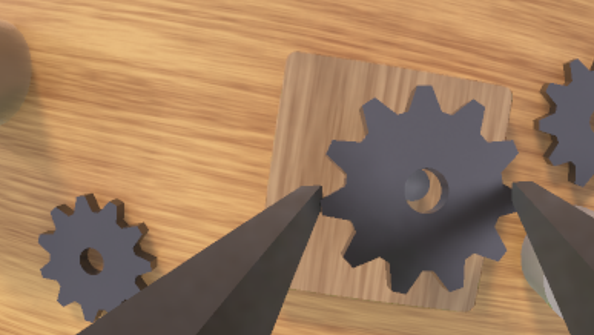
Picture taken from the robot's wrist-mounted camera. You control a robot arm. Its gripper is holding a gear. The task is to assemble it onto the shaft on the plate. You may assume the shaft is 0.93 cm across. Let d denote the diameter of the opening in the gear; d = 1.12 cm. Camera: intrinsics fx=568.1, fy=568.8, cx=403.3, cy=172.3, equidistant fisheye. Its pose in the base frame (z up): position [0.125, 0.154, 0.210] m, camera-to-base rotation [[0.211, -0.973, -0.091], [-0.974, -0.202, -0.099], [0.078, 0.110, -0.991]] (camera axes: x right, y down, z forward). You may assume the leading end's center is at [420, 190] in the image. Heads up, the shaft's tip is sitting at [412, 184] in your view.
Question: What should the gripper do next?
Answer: Swing the gear's tail end 6 deg to the left and 8 deg toward the bottom of the picture, pivoting on its leading end. Shift the gear 1.2 mm to the left and 0.8 mm toward the top of the picture. Then slide it straight on.
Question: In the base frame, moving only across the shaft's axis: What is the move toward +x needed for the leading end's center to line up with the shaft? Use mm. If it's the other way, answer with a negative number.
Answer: 0.5
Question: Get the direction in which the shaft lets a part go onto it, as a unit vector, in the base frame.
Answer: [0.00, 0.00, -1.00]
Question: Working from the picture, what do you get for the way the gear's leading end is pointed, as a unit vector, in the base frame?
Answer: [-0.15, 0.07, -0.99]
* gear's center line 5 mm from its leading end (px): [424, 190]
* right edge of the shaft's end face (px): [429, 183]
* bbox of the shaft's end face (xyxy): [395, 166, 429, 201]
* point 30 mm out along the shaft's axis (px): [425, 201]
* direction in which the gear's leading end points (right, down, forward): [-0.18, 0.03, 0.98]
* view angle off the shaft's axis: 9 deg
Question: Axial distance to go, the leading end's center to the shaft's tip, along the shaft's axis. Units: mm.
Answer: Hard to tell from nearly end-on: roughly 1 to 17 mm. A look from the side would help.
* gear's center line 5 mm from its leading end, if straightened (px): [422, 193]
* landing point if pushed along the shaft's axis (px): [417, 186]
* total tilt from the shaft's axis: 10 deg
